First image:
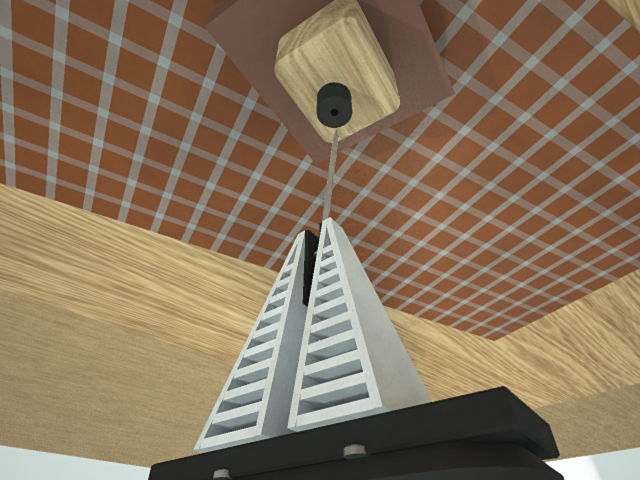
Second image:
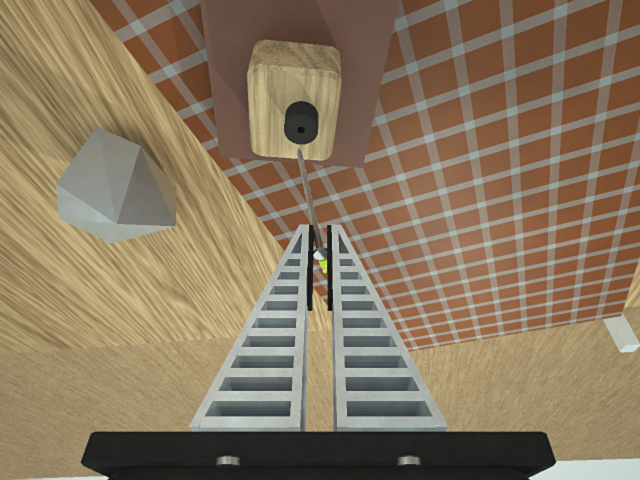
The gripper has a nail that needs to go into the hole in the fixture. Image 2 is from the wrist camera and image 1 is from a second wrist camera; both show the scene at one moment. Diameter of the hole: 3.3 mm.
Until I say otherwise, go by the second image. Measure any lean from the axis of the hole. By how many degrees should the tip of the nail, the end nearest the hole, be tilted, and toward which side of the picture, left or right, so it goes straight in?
9° to the right
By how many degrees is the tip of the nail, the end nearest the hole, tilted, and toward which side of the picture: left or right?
9° to the left
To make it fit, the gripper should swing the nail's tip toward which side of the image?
Right
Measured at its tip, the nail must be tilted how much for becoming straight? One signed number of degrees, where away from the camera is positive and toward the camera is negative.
-3°
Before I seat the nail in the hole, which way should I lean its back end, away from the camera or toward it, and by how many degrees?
Away from the camera, by 3 degrees.
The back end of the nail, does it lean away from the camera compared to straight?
No
